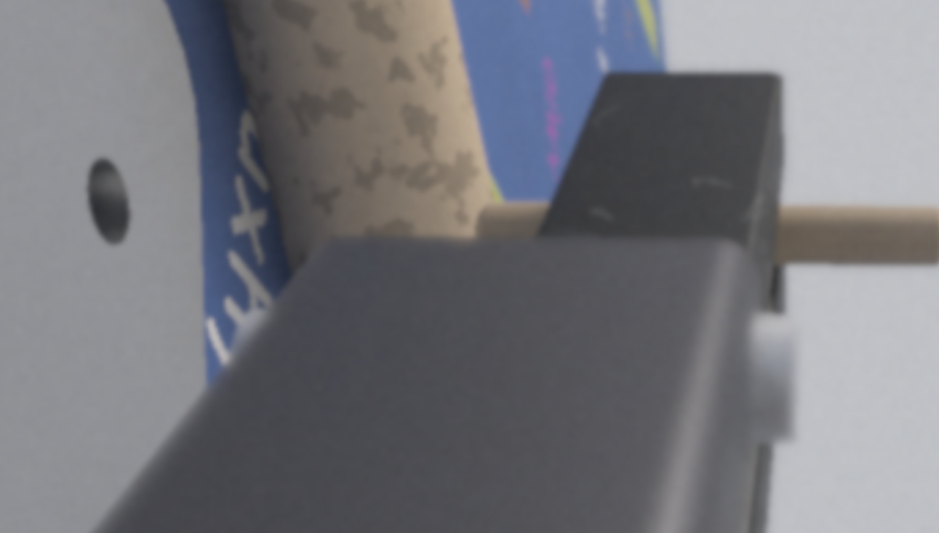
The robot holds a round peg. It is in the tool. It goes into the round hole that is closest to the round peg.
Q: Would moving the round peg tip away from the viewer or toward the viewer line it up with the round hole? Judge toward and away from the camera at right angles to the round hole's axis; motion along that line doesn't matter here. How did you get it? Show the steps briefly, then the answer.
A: Tip at (480, 232), round hole at (109, 201)
Gap along the axis ≈ 22.7 mm
Pushed straight in, it lands at (157, 288)
Its miss has a component of 33.2 px away from the viewer
Scale that way ≈ 6.54 px/mm
Offset = 33.2 / 6.54 = 5.1 mm
Answer: toward
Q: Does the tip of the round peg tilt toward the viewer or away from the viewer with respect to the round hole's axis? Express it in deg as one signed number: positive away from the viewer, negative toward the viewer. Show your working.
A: If it were straight, the round peg would be seen about 77° from end-on
It's seen about 77° from end-on
Its tail end leans 77 - 77 = 0°
Answer: 0
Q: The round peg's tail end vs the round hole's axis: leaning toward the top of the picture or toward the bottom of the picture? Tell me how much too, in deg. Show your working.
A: Tip at (480, 232)
30 mm back along its center line: (913, 236)
If it were straight, that would be at (906, 157)
The difference has a component of 78.3 px toward the bottom of the picture
At about 14.49 px/mm, that's 78.3 / 14.49 = 5.4 mm
Its tail end leans asin(5.4 / 30) = 10° that way, so its tip points toward the top of the picture
Answer: down, 10°
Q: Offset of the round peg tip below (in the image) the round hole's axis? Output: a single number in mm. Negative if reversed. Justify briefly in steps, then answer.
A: Tip at (480, 232), round hole at (109, 201)
Gap along the axis ≈ 22.7 mm
Pushed straight in, it lands at (157, 288)
Its miss has a component of 94.1 px toward the bottom of the picture
Scale that way ≈ 14.78 px/mm
Offset = 94.1 / 14.78 = 6.4 mm
Answer: 6.4
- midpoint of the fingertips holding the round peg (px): (697, 194)
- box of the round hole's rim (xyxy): [87, 157, 129, 245]
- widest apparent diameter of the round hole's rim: 89 px
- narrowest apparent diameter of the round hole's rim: 40 px
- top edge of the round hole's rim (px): (101, 157)
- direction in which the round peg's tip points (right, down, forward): [-1.00, -0.01, 0.01]
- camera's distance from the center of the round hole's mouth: 12.0 cm
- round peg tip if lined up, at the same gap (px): (446, 142)
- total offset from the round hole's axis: 8.1 mm
